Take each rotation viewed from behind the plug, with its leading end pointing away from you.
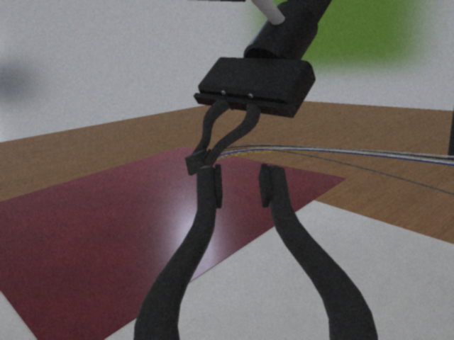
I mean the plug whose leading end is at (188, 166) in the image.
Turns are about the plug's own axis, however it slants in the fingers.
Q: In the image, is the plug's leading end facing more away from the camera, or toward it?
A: Toward
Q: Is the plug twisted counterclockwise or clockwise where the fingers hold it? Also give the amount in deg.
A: Clockwise, 8°
